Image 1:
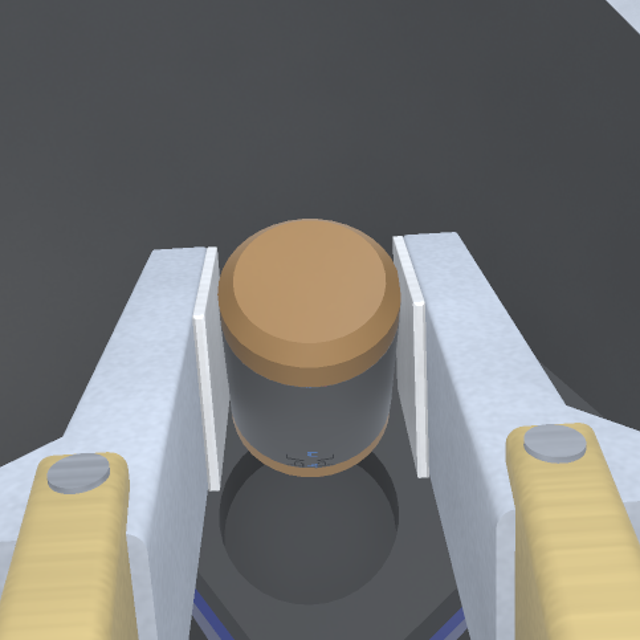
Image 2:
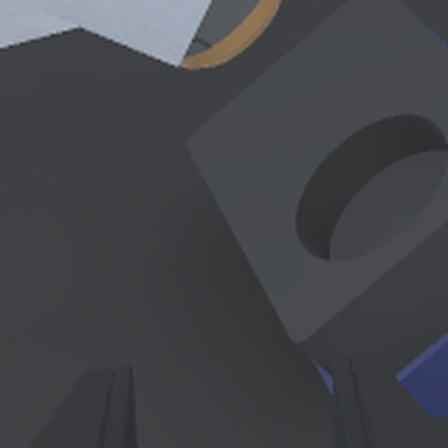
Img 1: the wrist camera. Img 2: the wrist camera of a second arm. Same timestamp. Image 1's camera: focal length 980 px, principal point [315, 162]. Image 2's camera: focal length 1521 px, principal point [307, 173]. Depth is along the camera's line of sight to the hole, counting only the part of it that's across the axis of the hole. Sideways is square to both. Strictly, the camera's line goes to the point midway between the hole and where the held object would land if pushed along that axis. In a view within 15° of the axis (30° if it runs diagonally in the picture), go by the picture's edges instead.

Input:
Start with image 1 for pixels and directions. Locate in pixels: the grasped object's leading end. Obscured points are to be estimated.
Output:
[310, 410]

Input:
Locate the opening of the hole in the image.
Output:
[308, 510]

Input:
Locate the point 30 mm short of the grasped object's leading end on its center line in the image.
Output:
[309, 283]

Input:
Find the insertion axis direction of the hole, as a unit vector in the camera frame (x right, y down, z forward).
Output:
[0.02, 0.65, 0.76]

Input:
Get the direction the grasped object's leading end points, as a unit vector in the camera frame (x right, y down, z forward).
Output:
[0.00, 0.69, 0.72]

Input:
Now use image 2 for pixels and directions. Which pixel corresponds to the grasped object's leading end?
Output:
[236, 22]

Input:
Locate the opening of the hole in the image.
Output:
[369, 186]

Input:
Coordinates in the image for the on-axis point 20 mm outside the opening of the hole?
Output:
[304, 115]

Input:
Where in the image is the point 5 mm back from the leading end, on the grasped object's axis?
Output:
[216, 1]

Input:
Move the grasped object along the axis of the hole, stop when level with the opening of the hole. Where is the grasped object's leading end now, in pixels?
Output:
[379, 179]

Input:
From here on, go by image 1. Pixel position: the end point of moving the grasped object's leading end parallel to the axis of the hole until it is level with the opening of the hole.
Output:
[315, 520]

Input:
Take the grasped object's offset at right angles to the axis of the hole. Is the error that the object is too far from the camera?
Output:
No

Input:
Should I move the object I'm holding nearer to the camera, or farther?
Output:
I should move it farther.

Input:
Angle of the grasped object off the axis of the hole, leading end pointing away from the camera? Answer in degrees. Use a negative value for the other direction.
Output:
-3
